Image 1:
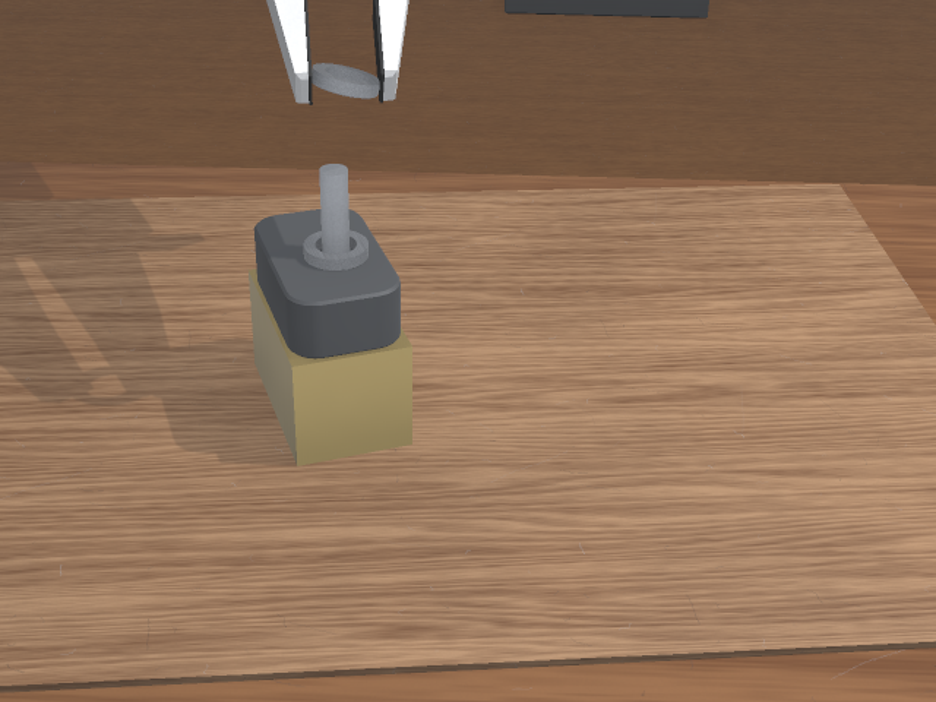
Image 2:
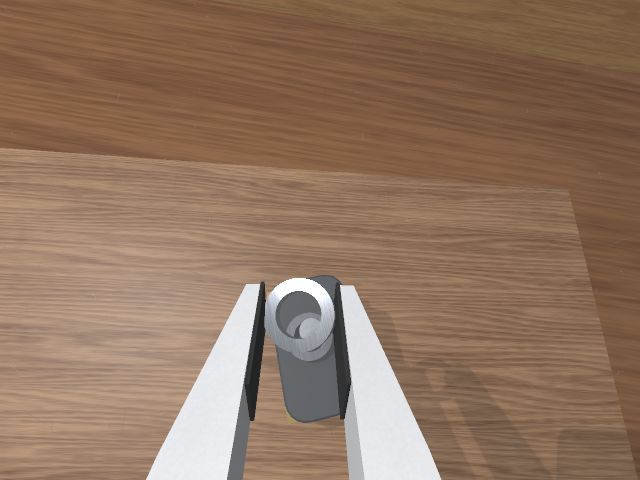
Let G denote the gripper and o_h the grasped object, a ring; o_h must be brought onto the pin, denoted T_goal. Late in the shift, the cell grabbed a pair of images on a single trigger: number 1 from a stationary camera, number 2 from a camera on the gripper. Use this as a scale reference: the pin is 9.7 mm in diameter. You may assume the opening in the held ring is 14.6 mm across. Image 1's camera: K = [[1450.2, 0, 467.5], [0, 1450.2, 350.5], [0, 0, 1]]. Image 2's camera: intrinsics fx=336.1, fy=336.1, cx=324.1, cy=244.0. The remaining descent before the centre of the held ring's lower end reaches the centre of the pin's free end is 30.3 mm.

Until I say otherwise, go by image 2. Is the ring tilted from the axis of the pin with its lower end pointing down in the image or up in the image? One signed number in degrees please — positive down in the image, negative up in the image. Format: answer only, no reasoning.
-7.8
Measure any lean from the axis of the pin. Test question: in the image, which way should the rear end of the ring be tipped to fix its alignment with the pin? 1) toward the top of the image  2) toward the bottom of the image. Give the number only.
1
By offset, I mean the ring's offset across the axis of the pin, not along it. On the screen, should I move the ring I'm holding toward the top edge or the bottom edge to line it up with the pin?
bottom
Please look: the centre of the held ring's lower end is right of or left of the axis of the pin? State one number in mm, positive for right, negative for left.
-4
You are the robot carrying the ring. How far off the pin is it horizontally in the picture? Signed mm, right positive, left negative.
-4 mm
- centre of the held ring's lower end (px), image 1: (343, 87)
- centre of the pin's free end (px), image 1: (333, 169)
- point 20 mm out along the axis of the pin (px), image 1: (331, 114)
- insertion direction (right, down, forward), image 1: [-0.02, 0.84, 0.54]
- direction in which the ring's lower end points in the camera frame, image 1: [-0.24, 0.90, 0.38]
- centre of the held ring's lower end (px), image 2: (301, 314)
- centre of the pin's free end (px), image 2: (311, 330)
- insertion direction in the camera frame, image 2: [-0.07, 0.34, 0.94]
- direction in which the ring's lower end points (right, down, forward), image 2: [0.17, 0.21, 0.96]
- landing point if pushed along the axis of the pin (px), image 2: (301, 325)
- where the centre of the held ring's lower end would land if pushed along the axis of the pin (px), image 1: (346, 171)
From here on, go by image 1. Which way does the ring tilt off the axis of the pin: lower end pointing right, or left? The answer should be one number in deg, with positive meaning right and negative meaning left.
-13.5
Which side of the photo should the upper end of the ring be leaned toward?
The left.
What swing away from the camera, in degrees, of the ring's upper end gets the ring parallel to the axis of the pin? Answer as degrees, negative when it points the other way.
-8.5
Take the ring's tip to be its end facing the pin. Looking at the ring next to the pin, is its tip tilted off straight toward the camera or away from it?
Its tip is tilted off toward the camera.
